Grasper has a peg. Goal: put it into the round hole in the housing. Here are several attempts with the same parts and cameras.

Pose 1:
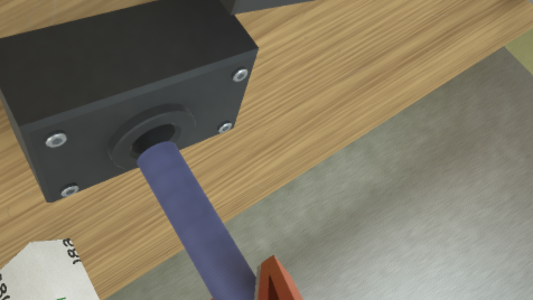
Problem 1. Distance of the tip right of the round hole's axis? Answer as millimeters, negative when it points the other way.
-1

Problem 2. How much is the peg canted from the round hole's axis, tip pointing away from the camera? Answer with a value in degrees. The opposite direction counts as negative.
0

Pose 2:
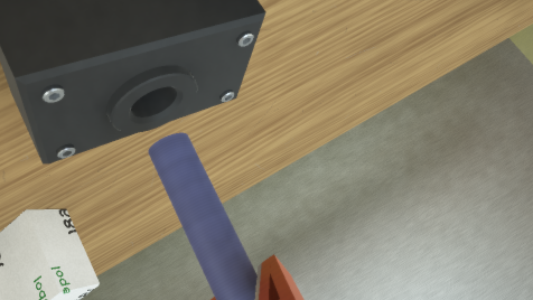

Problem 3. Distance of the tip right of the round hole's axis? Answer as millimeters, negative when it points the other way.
-2

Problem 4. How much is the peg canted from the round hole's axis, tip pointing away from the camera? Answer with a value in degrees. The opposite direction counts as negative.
-2

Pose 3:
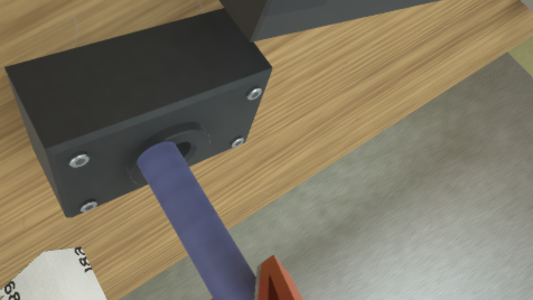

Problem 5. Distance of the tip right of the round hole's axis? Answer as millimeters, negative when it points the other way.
-3

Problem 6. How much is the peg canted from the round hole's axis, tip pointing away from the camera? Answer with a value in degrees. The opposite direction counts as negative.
0

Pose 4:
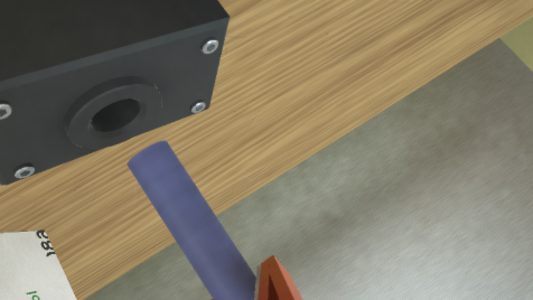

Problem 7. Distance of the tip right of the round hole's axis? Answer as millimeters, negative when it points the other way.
2

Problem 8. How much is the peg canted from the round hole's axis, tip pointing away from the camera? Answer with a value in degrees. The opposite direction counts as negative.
-13

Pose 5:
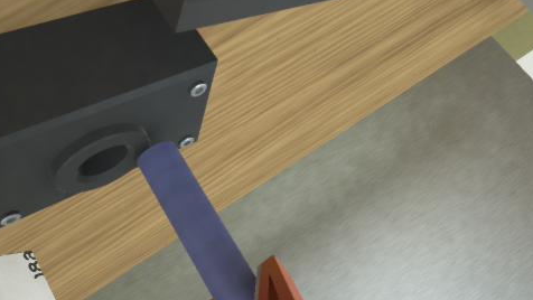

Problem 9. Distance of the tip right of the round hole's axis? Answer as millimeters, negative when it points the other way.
11

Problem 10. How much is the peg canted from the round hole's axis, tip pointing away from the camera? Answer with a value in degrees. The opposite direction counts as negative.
2

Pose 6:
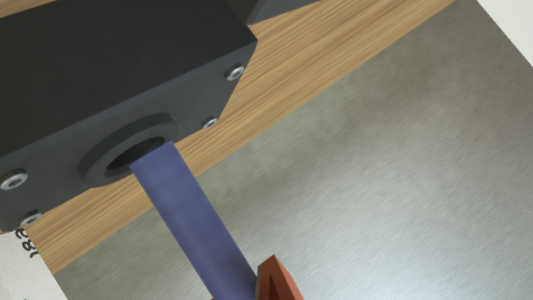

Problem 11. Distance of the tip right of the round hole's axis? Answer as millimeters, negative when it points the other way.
3

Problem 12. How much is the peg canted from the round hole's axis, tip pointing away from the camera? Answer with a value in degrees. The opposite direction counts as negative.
-14

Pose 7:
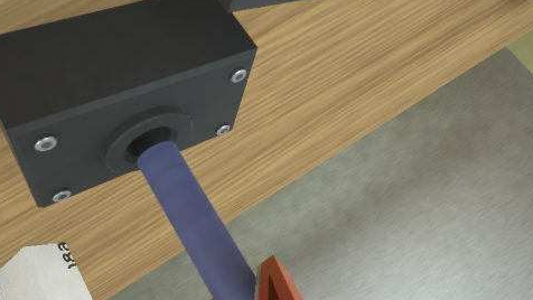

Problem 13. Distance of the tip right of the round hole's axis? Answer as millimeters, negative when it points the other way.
0

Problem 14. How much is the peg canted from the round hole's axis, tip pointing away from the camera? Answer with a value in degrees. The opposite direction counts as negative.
0

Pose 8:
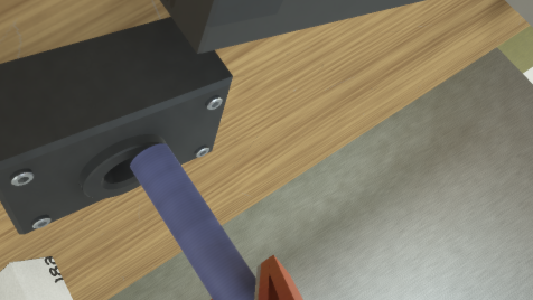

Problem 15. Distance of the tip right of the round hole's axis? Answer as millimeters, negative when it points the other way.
6

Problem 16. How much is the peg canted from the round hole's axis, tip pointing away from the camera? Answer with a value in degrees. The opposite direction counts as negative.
-2
